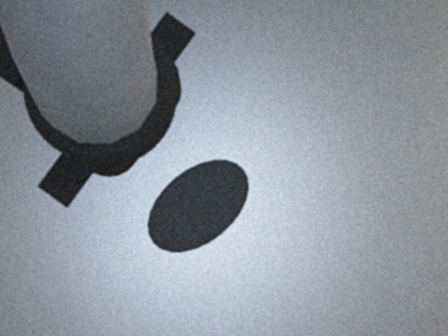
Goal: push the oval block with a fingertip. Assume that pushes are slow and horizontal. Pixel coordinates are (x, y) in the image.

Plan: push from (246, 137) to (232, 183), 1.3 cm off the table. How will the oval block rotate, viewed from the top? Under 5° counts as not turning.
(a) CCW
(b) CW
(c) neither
b
